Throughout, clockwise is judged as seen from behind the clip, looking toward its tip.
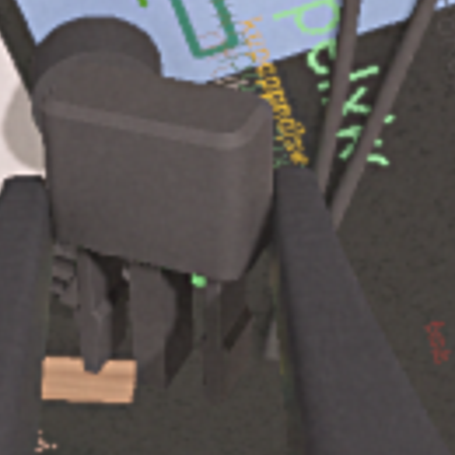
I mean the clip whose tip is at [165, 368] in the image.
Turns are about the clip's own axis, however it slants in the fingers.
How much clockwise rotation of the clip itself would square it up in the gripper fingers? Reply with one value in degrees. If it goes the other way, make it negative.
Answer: -24
